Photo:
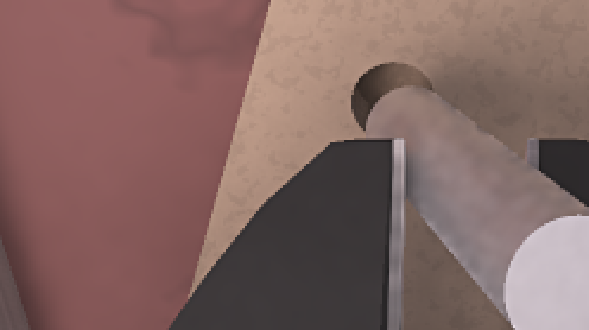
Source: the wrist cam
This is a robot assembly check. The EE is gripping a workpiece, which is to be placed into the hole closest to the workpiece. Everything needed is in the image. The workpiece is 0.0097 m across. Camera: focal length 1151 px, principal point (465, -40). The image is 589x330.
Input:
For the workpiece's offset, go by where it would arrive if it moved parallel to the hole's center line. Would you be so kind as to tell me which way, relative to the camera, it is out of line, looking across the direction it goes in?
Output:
Toward the camera
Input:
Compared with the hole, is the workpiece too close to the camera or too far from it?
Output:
Too close
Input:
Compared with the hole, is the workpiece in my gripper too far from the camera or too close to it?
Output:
It's too close to the camera.
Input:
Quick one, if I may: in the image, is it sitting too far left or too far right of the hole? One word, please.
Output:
right
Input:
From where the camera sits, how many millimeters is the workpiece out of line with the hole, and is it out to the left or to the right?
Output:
1.8 mm, to the right
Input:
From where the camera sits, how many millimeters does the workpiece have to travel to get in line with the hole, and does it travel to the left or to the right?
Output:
1.8 mm, to the left
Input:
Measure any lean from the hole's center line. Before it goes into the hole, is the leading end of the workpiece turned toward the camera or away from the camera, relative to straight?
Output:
away
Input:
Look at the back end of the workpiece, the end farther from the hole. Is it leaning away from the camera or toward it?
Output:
Toward it
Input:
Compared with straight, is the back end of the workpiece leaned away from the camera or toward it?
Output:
Toward the camera
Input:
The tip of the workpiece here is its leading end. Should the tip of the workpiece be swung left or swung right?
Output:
It should be swung right.
